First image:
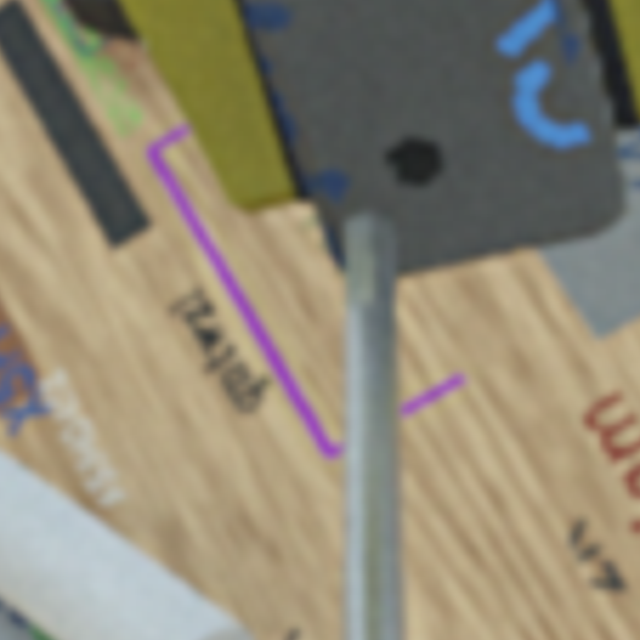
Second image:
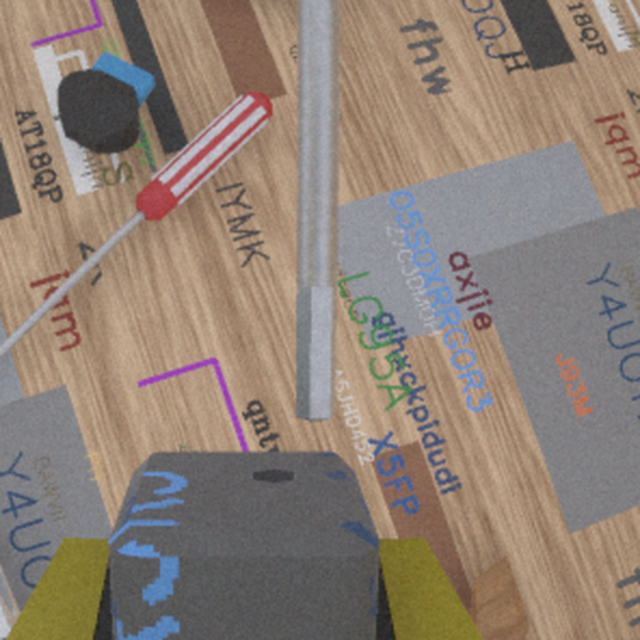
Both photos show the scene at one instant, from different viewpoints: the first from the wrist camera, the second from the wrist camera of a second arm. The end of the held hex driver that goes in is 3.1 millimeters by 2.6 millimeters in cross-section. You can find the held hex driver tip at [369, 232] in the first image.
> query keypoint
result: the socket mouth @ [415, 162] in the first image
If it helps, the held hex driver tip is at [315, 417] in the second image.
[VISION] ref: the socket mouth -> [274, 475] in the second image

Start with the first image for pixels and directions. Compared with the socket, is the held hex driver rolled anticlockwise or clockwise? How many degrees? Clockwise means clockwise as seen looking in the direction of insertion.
Hard to tell from this view: somewhere between 28° clockwise and 1° anticlockwise. I'd look again from closer, or from another side.

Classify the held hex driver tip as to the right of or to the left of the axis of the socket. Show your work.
Tip at [369, 232], socket at [415, 162]
Gap along the axis ≈ 4.1 mm
Pushed straight in, it lands at [369, 196]
Its miss has a component of 46.7 px to the left
Scale that way ≈ 17.71 px/mm
Offset = 46.7 / 17.71 = 2.6 mm
Final answer: Left

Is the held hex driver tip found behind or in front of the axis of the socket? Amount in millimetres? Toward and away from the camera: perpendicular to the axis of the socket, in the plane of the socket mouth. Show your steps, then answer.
The first image: tip at [369, 232], socket at [415, 162]
The second image: tip at [315, 417], socket at [274, 475]
Let g be the gap along the axis, d the offset away from the first image's camera, and s the offset to the right in the first image
s ≈ -2.6 mm
In the first image it looks 3.9 mm out along the axis: 0.49 g + 0.87 d + 0.02 s = 3.9
In the second image it looks 4.4 mm out along the axis: 0.96 g + 0.28 d + 0.06 s = 4.4
Solving: g = 4.1 mm, d = 2.2 mm
Final answer: Behind, 2.2 mm

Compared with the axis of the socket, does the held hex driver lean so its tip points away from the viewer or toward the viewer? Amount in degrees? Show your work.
If it were straight, the held hex driver would be seen about 31° from end-on
It's seen about 31° from end-on
Its rear end leans 31 - 31 = 0°
Final answer: 0°
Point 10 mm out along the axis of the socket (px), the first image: [418, 251]
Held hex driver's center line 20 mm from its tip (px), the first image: [372, 432]
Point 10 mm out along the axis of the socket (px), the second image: [275, 343]
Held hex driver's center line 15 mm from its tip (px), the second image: [317, 216]
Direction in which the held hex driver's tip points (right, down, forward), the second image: [0.00, 0.98, 0.20]
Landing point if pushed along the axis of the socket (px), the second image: [314, 470]

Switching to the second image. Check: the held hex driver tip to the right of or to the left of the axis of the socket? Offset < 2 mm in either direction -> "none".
Right

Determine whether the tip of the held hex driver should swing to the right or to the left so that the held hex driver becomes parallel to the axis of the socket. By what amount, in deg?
0°

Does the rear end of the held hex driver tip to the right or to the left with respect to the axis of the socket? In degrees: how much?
0°
